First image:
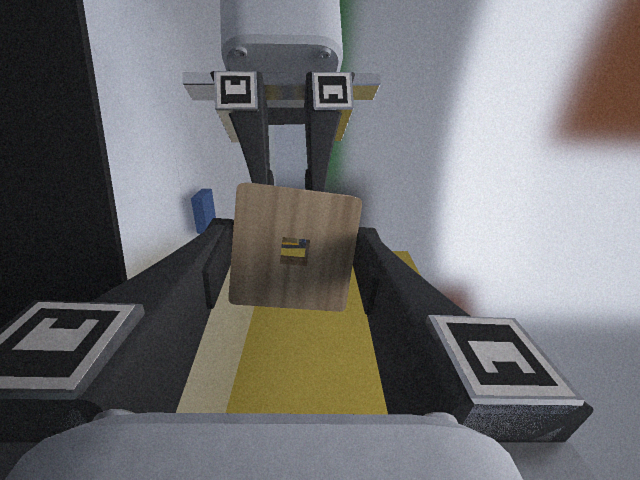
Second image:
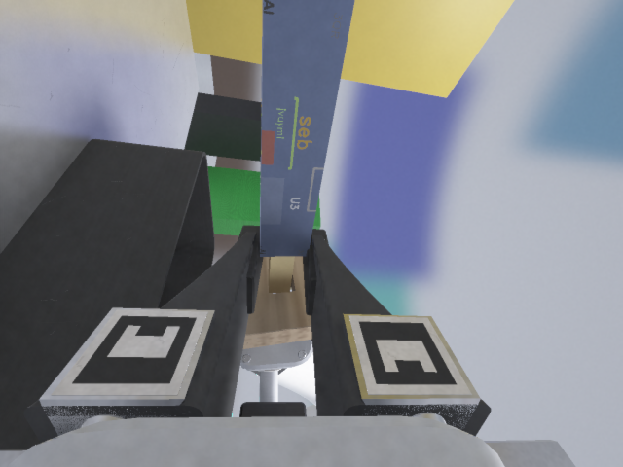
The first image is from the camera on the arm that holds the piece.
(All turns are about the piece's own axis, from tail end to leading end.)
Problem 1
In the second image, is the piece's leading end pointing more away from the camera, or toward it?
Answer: toward

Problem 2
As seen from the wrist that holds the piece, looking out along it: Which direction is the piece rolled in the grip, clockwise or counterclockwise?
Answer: clockwise
